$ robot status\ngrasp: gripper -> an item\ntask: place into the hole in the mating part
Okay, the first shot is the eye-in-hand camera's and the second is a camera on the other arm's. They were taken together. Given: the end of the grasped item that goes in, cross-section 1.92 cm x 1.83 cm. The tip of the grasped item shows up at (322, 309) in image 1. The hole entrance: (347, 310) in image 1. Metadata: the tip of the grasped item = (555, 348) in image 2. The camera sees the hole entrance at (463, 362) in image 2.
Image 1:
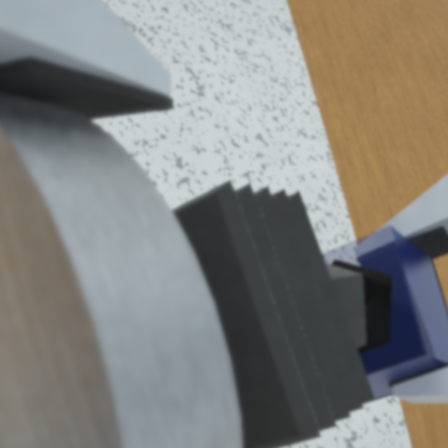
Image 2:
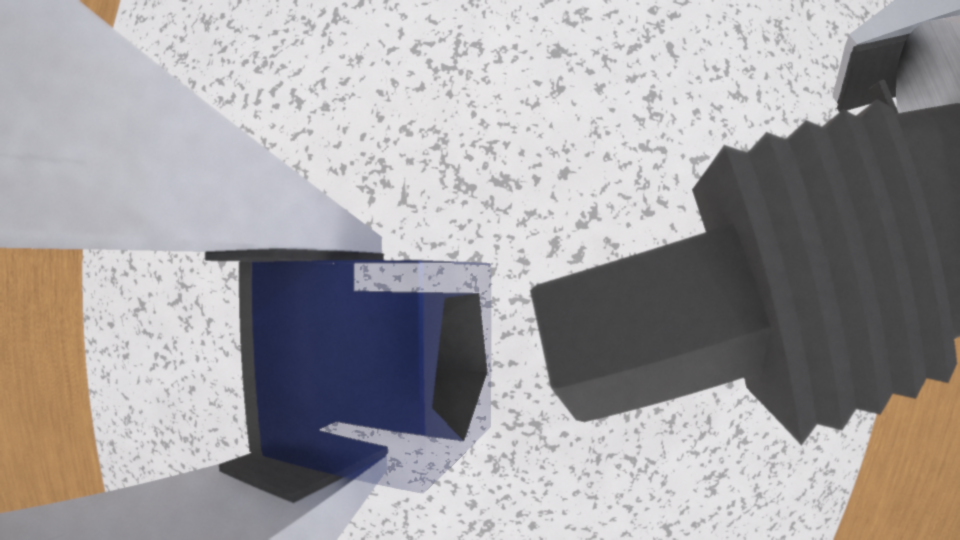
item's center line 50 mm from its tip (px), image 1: (149, 349)
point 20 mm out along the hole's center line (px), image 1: (297, 287)
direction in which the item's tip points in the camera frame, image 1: [0.42, 0.00, 0.91]
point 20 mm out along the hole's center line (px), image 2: (617, 369)
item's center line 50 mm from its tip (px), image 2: (910, 233)
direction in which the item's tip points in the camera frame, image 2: [-0.91, 0.29, 0.28]
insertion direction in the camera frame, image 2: [-0.95, 0.00, 0.31]
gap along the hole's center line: 12.2 mm
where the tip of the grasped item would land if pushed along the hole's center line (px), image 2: (463, 344)
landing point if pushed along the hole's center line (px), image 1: (351, 321)
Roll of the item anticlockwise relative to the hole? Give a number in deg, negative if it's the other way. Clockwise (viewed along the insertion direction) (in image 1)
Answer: 0
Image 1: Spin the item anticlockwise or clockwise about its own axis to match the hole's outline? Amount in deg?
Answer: 0 degrees
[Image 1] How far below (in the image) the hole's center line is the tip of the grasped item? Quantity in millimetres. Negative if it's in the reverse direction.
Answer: +1.8
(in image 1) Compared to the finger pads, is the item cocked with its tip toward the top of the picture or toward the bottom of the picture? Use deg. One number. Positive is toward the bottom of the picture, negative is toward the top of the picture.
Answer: 0
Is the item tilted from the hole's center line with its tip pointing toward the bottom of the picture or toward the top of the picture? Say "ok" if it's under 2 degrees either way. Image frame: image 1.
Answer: up
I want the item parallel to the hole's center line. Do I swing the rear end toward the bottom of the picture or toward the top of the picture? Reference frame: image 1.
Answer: up
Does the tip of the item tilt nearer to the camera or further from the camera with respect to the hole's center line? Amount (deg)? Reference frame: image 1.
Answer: further, 10 degrees
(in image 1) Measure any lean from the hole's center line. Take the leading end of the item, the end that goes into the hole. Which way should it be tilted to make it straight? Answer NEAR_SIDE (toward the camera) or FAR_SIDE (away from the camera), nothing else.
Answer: NEAR_SIDE
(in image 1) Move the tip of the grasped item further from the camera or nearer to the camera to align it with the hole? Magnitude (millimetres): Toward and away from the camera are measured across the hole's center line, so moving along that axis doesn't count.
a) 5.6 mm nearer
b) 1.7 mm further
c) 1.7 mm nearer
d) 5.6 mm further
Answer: b
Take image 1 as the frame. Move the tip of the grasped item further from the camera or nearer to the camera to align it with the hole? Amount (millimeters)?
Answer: further, 1.7 mm
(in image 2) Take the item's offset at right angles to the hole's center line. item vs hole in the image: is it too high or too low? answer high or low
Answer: high
